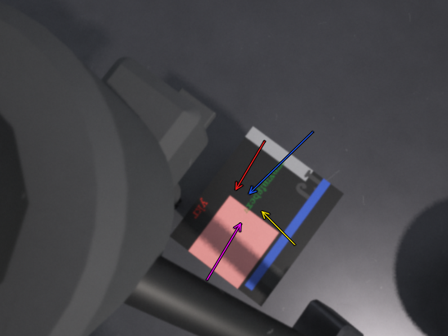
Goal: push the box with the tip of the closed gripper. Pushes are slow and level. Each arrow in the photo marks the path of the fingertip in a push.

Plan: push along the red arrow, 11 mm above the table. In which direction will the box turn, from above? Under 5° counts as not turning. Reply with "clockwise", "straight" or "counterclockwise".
counterclockwise
